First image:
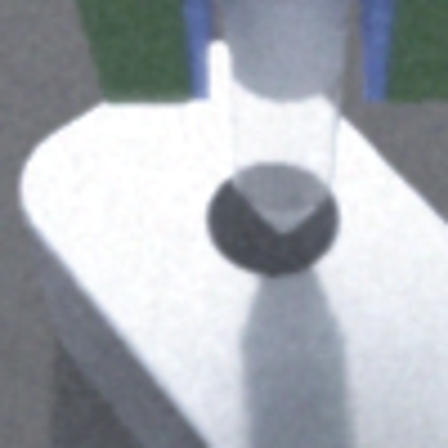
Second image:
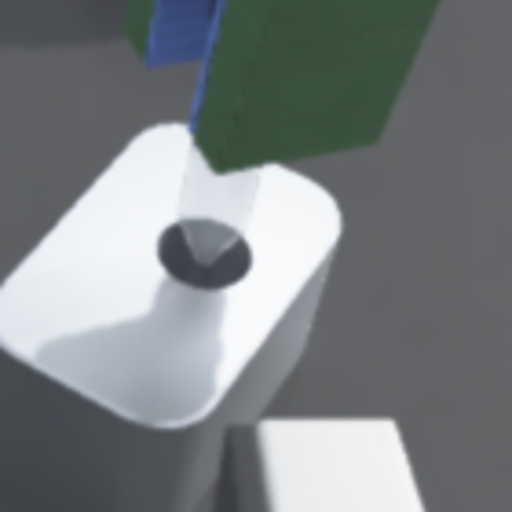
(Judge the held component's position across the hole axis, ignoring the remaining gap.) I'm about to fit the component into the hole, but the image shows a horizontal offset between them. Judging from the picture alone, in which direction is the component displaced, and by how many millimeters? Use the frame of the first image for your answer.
Right, 1.0 mm.
